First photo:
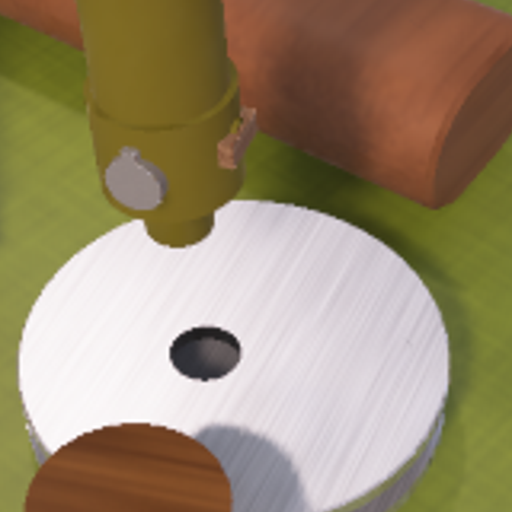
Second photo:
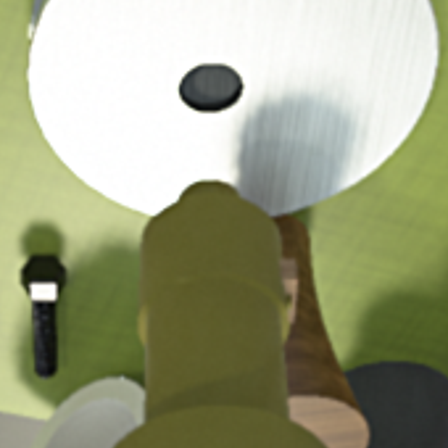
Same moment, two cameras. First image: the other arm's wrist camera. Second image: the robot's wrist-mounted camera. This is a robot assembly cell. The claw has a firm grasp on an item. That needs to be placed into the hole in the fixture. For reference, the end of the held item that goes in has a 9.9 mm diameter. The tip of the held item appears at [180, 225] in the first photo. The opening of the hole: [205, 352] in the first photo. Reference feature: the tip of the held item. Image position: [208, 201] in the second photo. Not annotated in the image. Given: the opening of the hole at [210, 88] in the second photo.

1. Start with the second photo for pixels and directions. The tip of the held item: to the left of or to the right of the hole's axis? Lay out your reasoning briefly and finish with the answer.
Tip at [208, 201], hole at [210, 88]
Gap along the axis ≈ 26.5 mm
Pushed straight in, it lands at [194, 88]
Its miss has a component of 15.9 px to the left
Scale that way ≈ 6.08 px/mm
Offset = 15.9 / 6.08 = 2.6 mm
So: left
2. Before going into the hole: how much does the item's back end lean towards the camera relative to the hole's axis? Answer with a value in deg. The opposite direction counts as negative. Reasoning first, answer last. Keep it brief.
Tip at [208, 201]
30 mm back along its center line: [214, 362]
If it were straight, that would be at [229, 367]
The difference has a component of 6.2 px nearer to the camera
At about 5.12 px/mm, that's 6.2 / 5.12 = 1.2 mm
Its back end leans asin(1.2 / 30) = 2° that way, so its tip points further from the camera
So: 2
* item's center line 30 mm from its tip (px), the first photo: [155, 43]
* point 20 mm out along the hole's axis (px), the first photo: [199, 262]
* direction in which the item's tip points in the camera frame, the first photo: [0.04, 0.64, 0.77]
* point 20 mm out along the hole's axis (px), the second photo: [222, 171]
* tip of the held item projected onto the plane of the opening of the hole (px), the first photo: [189, 348]
